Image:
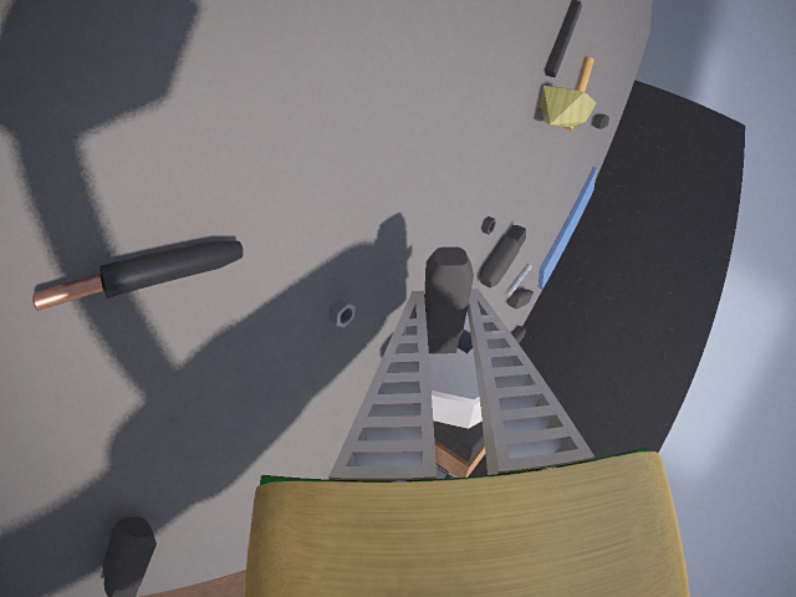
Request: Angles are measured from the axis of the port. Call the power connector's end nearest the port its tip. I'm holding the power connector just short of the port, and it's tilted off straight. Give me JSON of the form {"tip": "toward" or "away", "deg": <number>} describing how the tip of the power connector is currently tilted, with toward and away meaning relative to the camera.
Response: {"tip": "away", "deg": 2}

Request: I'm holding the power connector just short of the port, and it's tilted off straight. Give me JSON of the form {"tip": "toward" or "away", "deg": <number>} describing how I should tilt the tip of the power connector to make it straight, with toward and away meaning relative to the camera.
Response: {"tip": "toward", "deg": 2}

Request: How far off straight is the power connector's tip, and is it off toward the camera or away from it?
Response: 2°, away from the camera

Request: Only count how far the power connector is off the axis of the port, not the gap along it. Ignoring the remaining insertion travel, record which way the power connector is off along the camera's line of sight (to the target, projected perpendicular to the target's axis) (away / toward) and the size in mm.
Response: Toward, 15.3 mm

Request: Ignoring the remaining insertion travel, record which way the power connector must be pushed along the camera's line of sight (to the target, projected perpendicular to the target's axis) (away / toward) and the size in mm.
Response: Away, 15.3 mm

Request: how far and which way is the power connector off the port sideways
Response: 10.2 mm left

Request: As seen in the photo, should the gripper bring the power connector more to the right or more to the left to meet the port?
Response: It should bring it more to the right.

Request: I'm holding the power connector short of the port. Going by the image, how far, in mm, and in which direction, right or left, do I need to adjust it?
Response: 10.2 mm, right

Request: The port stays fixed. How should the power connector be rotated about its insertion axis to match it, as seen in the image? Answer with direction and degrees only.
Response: clockwise 41 degrees

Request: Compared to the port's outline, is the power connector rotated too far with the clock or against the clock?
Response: against

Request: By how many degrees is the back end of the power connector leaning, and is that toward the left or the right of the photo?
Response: 3°, toward the right.
